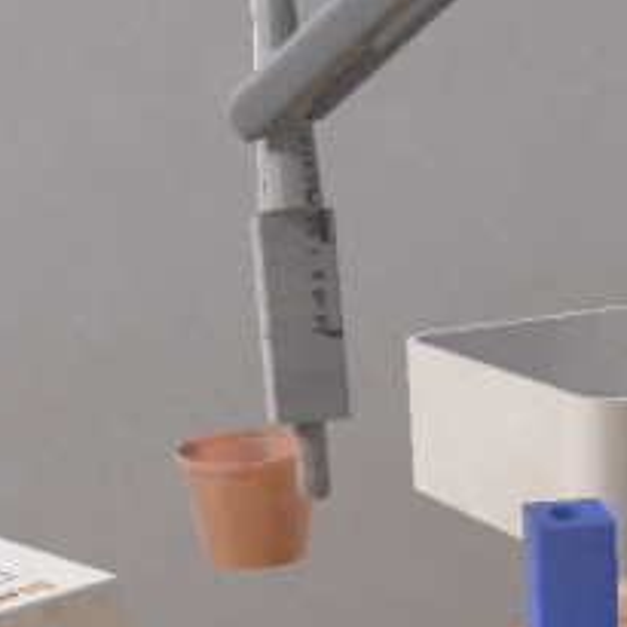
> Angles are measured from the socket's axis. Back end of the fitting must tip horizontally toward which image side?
Right
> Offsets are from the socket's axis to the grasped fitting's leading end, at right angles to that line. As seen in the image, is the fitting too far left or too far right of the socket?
Too far left
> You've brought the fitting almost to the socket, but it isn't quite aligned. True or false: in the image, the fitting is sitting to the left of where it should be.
True
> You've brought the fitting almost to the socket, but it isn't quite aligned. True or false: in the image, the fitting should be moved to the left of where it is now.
False
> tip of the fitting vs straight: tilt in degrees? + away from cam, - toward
-11°
